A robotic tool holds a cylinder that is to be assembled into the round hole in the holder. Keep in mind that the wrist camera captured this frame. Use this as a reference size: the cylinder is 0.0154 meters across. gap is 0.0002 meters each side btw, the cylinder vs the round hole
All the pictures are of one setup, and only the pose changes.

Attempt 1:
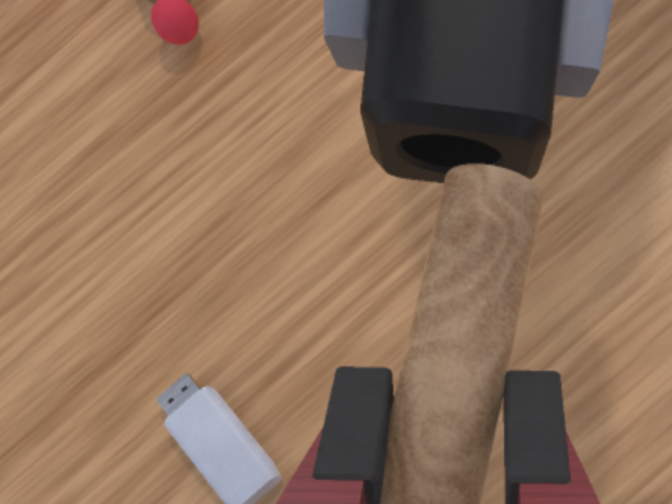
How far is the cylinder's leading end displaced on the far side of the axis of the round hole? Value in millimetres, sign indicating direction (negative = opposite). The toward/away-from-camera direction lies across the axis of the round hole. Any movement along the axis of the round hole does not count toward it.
-4
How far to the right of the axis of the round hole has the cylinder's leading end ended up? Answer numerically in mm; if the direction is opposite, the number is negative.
7

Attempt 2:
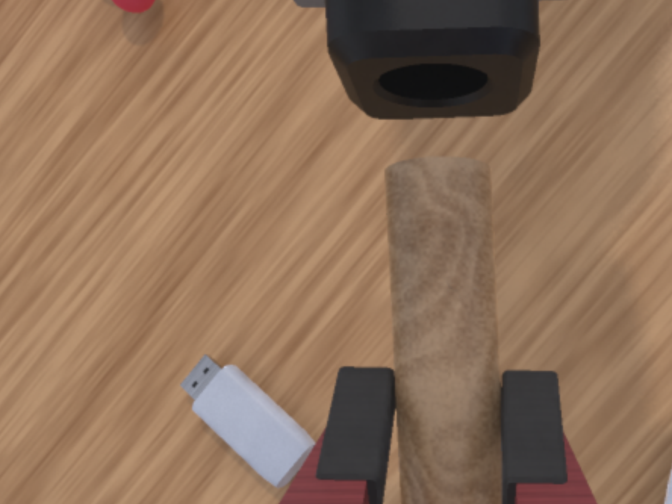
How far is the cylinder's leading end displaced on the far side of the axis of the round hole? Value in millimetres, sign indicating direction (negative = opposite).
0
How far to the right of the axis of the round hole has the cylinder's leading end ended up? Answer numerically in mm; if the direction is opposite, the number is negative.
0

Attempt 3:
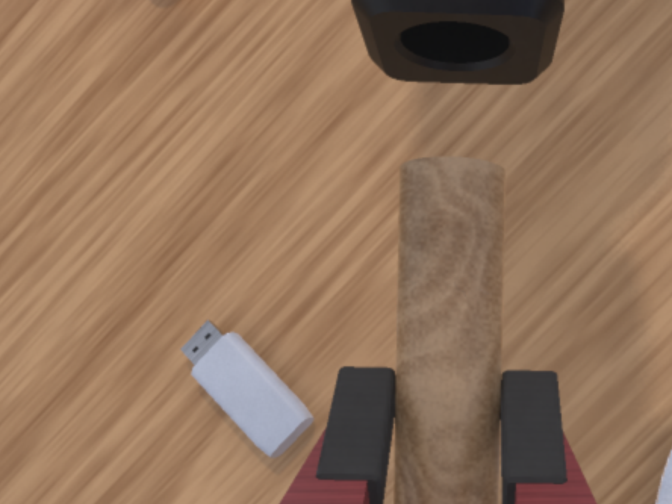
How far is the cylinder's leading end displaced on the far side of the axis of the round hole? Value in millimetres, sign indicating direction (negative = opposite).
0
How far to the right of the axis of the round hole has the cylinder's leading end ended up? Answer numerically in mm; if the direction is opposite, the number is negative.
0

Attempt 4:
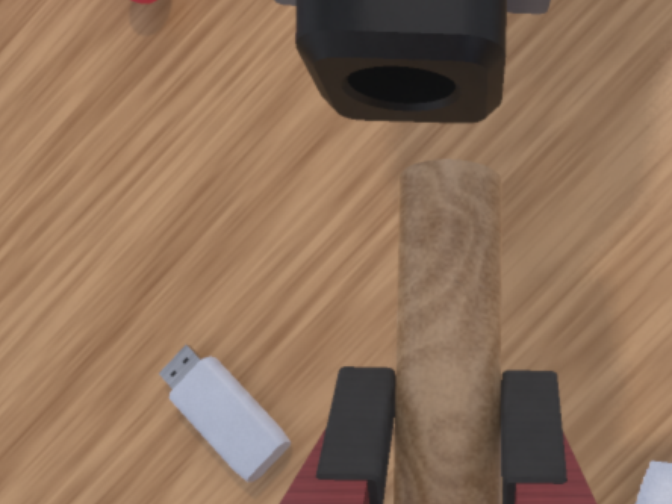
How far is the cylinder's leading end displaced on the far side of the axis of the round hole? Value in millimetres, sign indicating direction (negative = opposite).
3
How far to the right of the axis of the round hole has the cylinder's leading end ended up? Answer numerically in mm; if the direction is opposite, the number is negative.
7

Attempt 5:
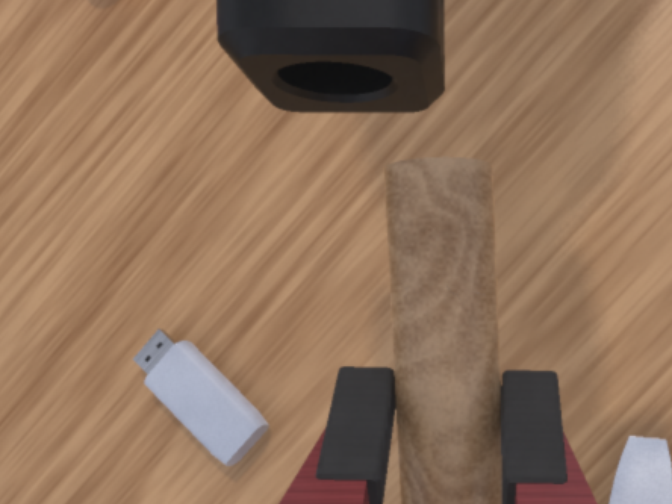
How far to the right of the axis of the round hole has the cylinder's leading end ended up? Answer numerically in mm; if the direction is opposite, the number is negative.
14

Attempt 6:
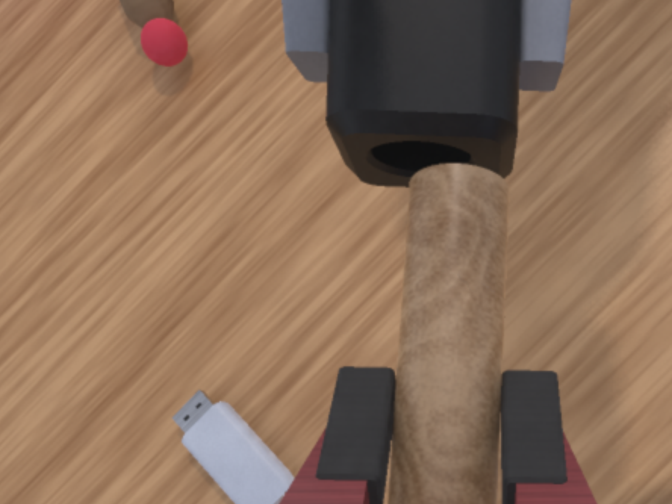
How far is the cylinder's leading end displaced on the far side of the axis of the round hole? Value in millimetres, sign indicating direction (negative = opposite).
-4
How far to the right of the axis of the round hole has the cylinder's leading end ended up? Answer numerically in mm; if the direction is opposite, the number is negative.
6

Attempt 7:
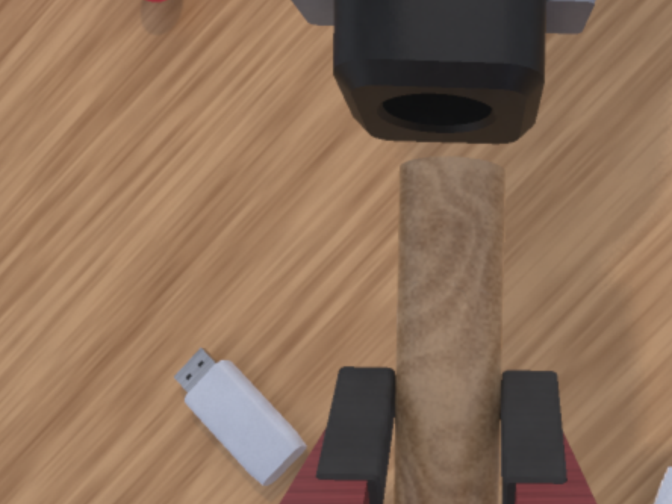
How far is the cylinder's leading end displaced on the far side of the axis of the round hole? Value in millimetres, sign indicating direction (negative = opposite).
-1
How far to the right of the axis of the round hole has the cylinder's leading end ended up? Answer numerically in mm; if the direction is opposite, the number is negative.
2

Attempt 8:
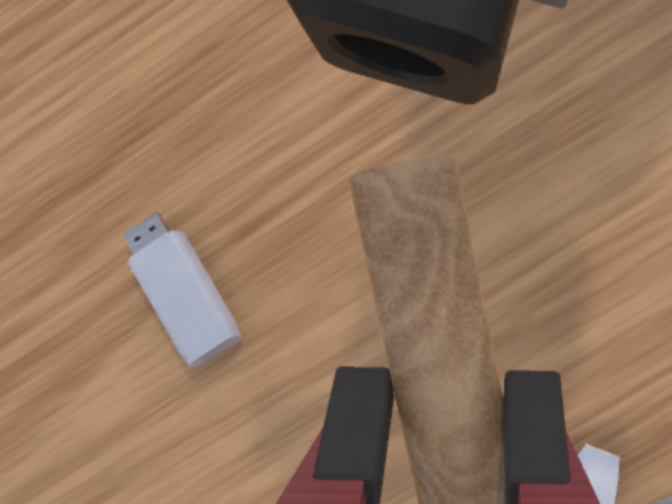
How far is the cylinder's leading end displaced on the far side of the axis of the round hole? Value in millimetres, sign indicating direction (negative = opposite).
-1
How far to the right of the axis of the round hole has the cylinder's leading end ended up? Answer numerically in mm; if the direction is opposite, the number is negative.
5
